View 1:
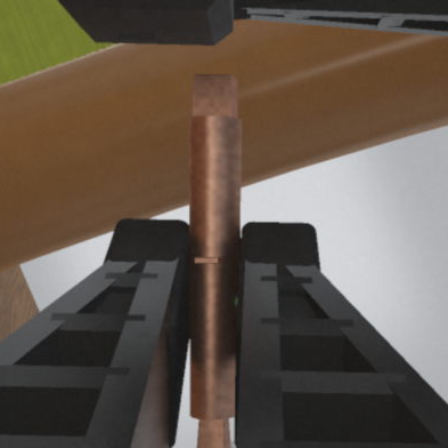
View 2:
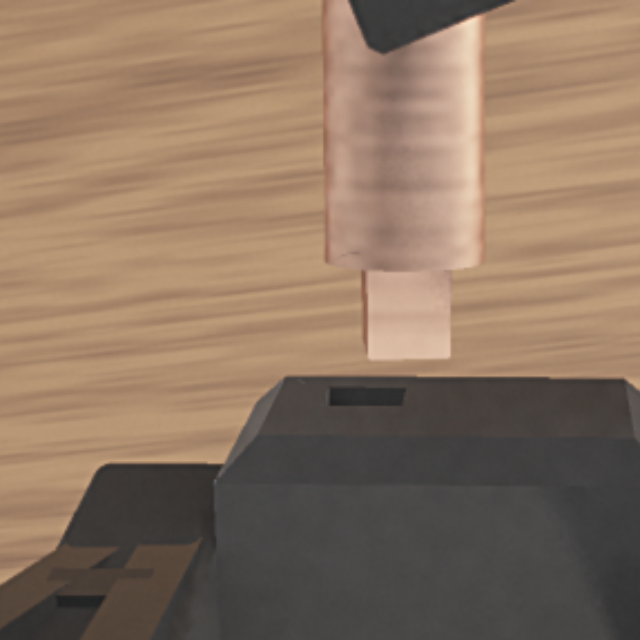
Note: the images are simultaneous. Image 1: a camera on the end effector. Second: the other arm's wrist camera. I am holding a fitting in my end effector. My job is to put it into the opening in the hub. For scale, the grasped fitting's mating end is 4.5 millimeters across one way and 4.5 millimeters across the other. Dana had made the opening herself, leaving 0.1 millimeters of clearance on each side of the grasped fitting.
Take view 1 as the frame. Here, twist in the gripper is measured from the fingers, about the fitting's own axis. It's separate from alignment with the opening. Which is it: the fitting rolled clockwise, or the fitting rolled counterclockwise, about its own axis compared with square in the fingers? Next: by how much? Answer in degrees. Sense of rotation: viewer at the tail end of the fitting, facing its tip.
Counterclockwise, 8 degrees
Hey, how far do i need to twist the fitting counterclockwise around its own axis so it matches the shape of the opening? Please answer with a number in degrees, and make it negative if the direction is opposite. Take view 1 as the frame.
-8
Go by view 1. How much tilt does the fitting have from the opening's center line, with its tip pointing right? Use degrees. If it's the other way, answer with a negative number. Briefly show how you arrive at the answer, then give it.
Tip at [215, 77]
30 mm back along its center line: [214, 334]
If it were straight, that would be at [210, 334]
The difference has a component of 3.6 px right
At about 8.45 px/mm, that's 3.6 / 8.45 = 0.4 mm
Its tail end leans asin(0.4 / 30) = 1° that way, so its tip points left
Answer: -1
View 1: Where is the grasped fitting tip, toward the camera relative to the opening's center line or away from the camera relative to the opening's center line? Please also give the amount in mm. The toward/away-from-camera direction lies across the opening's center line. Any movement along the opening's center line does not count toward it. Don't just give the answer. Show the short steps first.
View 1: tip at [215, 77], opening at [135, 36]
View 2: tip at [405, 350], opening at [364, 396]
Let g be the gap along the axis, d the offset away from view 1's camera, and s the offset to the right in view 1
s ≈ 9.5 mm
In view 1 it looks 4.2 mm out along the axis: 0.99 g + 0.17 d - 0.01 s = 4.2
In view 2 it looks 2.3 mm across the axis (right is positive): -0.99 d - 0.16 s = 2.3
Solving: g = 5.0 mm, d = -3.9 mm
Answer: Toward, 3.9 mm
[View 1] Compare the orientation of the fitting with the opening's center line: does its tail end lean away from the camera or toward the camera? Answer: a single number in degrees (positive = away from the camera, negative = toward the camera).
-1
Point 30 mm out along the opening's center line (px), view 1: [131, 288]
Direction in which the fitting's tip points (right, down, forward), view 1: [0.01, -1.00, -0.07]
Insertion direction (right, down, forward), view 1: [0.02, -1.00, -0.07]
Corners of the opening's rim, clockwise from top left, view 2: [328, 387], [406, 387], [401, 406], [321, 405]
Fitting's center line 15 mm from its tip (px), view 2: [404, 69]
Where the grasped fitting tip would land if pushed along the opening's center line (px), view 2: [406, 438]
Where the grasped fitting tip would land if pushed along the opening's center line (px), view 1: [216, 33]
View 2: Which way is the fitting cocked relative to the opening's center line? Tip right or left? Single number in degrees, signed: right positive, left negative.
0
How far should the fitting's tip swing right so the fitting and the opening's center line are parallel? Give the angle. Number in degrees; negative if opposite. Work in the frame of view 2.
0
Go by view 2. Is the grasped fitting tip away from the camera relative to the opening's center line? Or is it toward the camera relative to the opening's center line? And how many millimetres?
Toward, 10.0 mm
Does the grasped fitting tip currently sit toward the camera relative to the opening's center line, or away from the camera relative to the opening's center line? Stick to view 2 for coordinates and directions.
Toward
